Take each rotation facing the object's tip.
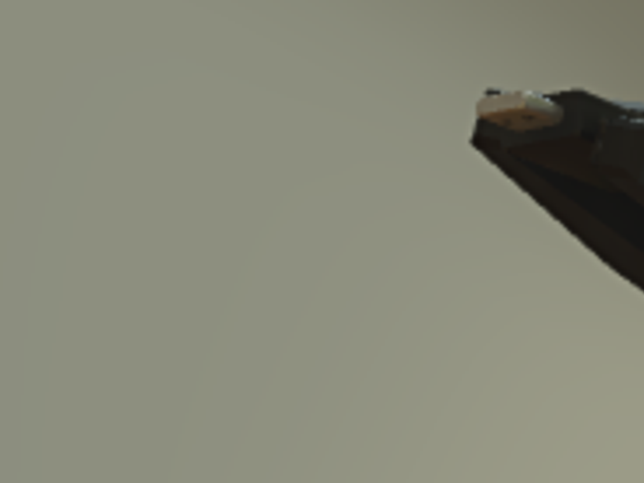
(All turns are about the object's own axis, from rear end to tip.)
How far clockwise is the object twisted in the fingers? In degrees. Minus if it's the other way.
-18
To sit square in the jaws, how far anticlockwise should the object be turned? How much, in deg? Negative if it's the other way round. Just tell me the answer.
-18
